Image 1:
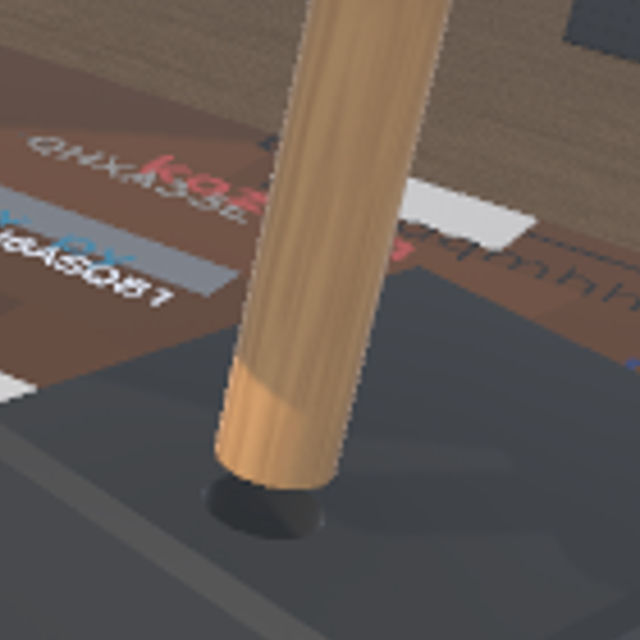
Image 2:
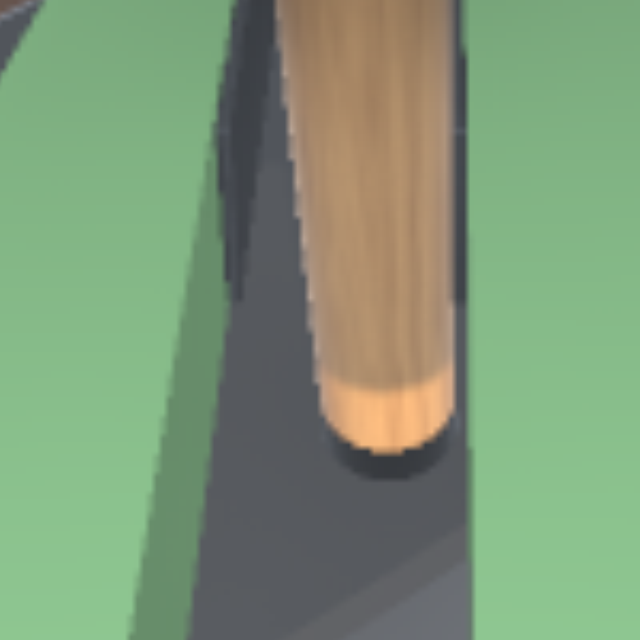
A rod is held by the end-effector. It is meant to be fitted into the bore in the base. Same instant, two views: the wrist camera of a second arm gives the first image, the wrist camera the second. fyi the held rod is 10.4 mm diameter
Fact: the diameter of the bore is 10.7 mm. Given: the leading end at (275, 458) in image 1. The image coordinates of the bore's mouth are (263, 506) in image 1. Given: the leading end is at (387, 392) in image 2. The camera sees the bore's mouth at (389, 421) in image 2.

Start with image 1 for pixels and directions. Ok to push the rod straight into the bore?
Yes. It's lined up and straight, so slide it straight in.

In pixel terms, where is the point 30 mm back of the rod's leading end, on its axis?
(349, 132)

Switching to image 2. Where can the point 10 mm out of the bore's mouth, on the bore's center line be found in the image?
(386, 361)

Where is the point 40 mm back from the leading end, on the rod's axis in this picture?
(368, 89)

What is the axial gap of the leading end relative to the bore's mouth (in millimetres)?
5 mm

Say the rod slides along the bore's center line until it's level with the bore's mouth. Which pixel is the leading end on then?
(389, 421)

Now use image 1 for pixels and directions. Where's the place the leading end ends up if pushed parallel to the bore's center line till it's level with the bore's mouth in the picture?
(264, 506)

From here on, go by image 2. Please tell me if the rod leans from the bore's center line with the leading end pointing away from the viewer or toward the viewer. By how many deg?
0 degrees

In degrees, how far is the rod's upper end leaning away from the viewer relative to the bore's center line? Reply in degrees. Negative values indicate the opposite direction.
0
